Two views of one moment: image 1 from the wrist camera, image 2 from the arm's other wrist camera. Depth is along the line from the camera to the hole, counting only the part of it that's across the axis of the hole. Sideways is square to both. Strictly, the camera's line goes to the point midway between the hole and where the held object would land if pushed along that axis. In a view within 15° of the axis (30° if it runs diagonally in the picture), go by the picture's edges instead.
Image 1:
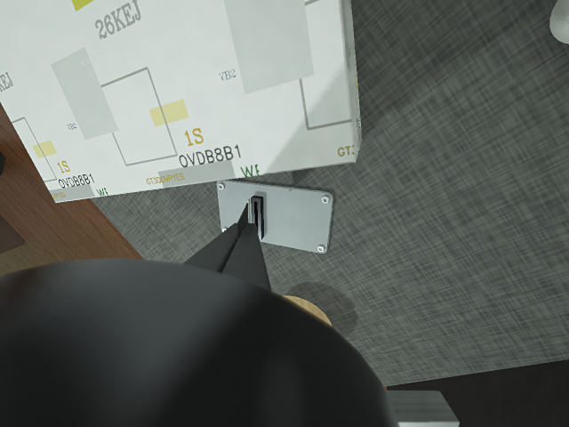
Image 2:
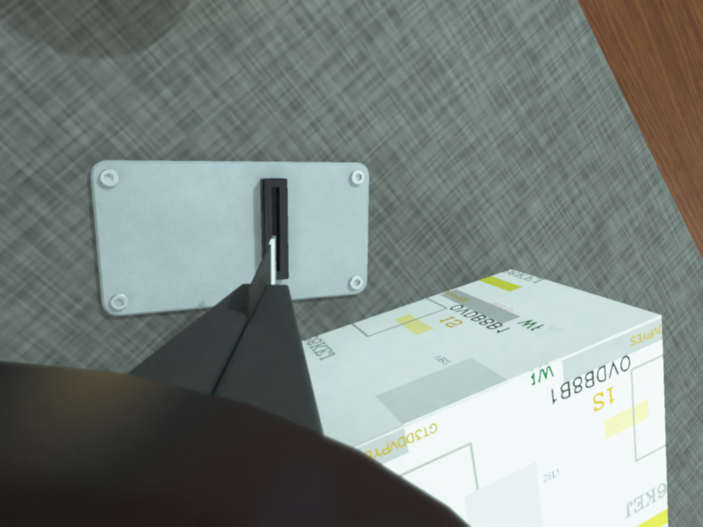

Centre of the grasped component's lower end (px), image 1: [249, 219]
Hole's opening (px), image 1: [256, 219]
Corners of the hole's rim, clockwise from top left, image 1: [254, 201], [257, 202], [258, 235], [255, 235]
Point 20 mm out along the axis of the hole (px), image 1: [244, 230]
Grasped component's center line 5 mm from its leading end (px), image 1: [248, 221]
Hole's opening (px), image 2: [276, 230]
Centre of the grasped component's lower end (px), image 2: [274, 279]
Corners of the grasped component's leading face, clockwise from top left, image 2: [272, 236], [275, 236], [276, 320], [273, 320]
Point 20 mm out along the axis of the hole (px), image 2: [290, 238]
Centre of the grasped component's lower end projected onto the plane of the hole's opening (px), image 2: [258, 264]
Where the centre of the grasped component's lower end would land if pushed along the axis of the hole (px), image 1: [263, 206]
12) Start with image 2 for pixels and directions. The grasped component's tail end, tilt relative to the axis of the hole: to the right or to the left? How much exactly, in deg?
20° left
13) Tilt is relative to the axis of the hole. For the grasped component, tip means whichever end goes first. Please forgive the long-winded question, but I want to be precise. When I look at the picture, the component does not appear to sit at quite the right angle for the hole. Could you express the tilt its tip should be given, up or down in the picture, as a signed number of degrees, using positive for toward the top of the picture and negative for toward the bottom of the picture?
-6°
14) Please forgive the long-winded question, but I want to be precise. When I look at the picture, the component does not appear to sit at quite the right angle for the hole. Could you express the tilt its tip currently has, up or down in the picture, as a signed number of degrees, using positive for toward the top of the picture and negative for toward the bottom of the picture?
+6°
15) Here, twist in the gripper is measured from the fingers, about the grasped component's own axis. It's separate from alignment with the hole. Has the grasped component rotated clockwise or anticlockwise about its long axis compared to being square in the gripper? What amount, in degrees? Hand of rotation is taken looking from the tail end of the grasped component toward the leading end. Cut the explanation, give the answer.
0°
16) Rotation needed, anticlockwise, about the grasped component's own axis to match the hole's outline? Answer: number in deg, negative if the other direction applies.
0
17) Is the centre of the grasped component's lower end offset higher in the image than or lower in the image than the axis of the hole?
Lower
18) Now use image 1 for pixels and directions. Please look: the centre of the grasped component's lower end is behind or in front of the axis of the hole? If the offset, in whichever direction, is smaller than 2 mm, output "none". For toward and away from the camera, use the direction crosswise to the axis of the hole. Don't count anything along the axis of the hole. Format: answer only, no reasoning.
In front
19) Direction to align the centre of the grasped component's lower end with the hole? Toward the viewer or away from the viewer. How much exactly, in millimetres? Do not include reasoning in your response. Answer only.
13.4 mm away
